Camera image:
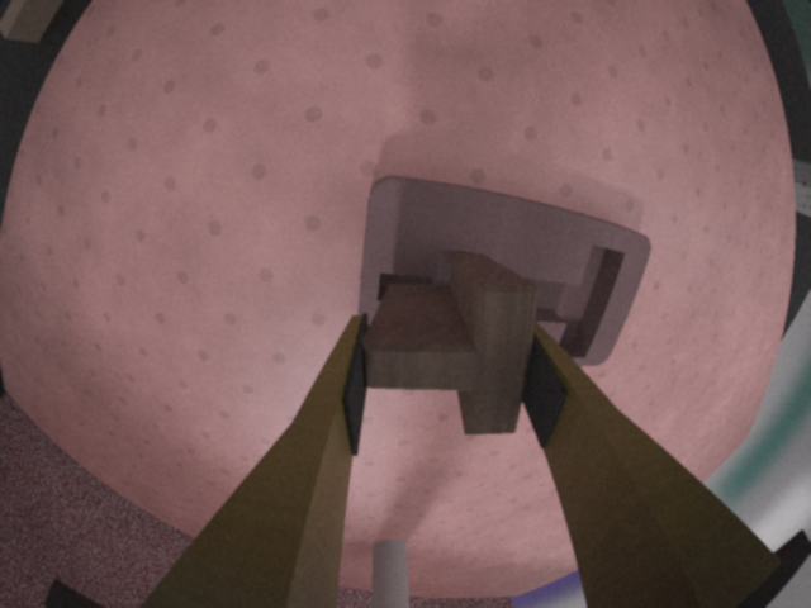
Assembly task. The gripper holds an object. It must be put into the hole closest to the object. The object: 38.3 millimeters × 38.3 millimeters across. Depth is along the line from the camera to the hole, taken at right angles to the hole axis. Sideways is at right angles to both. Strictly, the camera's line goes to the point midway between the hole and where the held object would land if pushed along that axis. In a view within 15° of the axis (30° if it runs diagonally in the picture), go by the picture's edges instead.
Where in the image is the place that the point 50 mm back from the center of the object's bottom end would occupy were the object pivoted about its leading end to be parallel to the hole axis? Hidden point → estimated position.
(468, 370)
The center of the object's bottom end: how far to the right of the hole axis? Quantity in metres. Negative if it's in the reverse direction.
+0.0036
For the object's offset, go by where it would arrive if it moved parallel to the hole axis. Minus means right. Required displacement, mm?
3.6 mm
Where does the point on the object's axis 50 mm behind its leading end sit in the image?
(442, 341)
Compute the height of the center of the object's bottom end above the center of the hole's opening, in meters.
0.0081 m
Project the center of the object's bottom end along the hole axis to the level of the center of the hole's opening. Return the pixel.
(431, 289)
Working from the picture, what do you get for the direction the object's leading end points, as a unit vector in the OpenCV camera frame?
[0.05, -0.28, 0.96]
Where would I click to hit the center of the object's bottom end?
(435, 297)
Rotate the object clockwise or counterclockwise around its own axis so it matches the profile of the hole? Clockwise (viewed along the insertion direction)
clockwise
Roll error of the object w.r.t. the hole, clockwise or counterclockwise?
counterclockwise
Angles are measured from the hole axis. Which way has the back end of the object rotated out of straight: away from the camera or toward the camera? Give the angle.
Toward the camera, 13.8°
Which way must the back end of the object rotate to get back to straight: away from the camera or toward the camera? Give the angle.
Away from the camera, 13.8°
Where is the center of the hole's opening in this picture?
(423, 290)
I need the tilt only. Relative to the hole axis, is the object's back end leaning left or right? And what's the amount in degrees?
left, 4.1°
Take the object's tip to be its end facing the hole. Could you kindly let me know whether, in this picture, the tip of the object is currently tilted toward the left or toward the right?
The tip is tilted toward the right.
